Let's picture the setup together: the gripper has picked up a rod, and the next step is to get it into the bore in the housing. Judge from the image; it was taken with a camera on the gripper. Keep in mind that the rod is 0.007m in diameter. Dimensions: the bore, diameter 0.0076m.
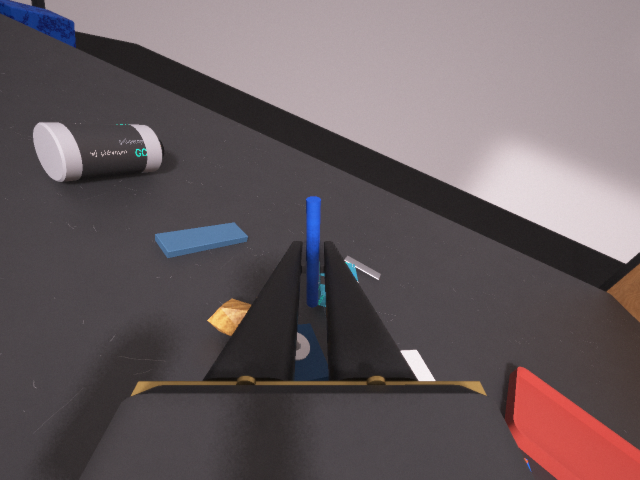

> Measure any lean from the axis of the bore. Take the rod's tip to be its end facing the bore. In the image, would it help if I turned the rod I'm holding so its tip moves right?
No
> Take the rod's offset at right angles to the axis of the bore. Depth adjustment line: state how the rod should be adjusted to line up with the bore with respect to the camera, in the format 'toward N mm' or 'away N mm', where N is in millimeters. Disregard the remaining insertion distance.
toward 5 mm
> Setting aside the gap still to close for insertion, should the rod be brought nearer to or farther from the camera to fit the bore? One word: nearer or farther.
nearer
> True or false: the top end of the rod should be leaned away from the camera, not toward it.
True
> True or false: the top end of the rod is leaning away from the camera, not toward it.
False
